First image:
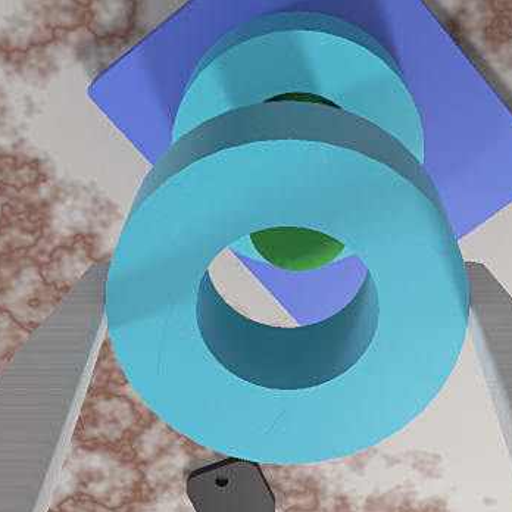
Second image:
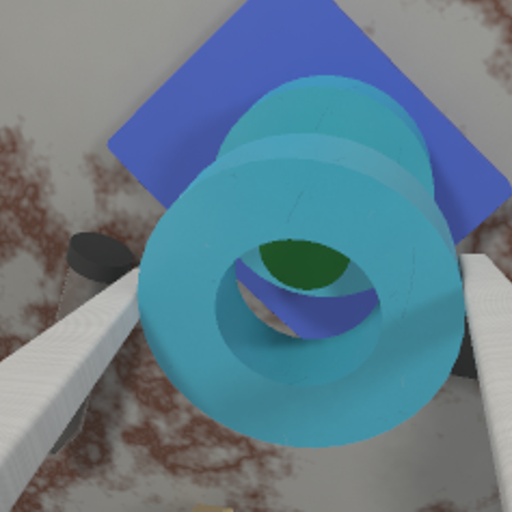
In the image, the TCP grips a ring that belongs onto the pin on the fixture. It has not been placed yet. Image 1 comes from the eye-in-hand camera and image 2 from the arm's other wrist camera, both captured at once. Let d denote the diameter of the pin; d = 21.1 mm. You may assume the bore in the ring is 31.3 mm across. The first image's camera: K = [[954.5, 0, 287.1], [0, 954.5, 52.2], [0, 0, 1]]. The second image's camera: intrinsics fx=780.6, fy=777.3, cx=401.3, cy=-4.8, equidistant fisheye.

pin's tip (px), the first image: [299, 225]

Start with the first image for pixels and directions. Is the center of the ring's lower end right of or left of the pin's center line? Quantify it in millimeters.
2 mm left

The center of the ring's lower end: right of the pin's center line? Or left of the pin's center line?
left
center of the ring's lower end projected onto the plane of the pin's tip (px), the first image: [287, 222]
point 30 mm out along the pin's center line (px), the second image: [286, 304]
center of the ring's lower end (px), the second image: [308, 274]

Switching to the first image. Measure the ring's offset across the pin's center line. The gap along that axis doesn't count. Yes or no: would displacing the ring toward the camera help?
No

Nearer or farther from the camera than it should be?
nearer
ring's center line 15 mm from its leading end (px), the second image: [300, 304]
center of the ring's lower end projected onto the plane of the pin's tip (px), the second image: [315, 250]
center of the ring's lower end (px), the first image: [287, 254]
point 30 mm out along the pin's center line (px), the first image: [301, 301]
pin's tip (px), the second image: [304, 248]
